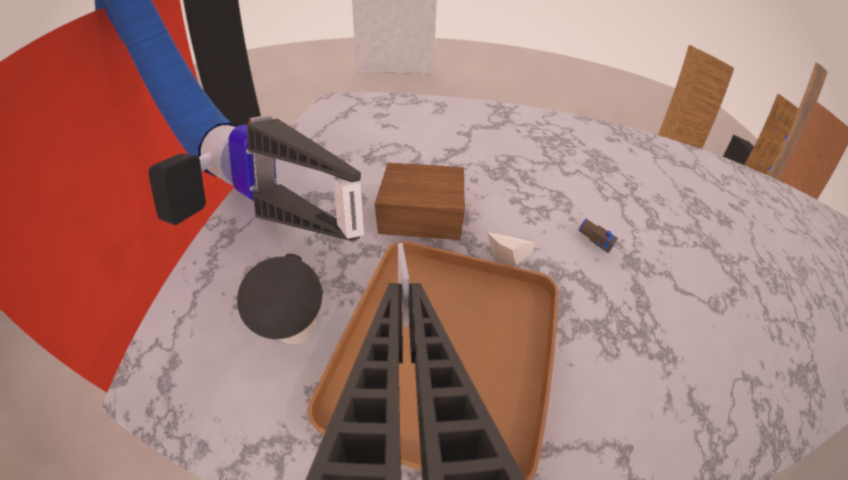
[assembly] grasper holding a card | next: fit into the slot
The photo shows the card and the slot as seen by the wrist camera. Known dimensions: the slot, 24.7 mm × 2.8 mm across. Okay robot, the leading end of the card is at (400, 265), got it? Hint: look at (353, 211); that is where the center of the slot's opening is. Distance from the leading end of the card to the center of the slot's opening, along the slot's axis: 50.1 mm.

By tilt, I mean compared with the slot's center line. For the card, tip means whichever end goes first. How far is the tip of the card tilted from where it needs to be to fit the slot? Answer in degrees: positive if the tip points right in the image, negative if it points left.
+20°
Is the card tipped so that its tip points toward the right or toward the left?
Its tip points toward the right.
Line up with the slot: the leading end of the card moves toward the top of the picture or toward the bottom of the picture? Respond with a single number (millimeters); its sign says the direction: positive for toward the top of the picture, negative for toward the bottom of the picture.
12.8
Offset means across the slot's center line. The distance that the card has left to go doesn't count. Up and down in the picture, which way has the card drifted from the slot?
Down
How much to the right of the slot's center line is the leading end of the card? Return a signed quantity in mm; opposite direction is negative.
7.0
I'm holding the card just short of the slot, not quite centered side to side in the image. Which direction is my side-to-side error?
Rightward.
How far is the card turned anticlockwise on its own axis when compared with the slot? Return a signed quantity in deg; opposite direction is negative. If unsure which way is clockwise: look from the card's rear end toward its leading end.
-2
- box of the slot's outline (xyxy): [349, 191, 357, 231]
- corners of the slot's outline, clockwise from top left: (349, 191), (354, 191), (357, 230), (352, 231)
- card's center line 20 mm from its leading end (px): (403, 287)
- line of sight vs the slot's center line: 25°
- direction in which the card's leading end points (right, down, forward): [-0.14, -0.42, 0.90]
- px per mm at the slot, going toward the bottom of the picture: 1.6
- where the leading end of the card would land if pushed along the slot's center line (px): (366, 229)
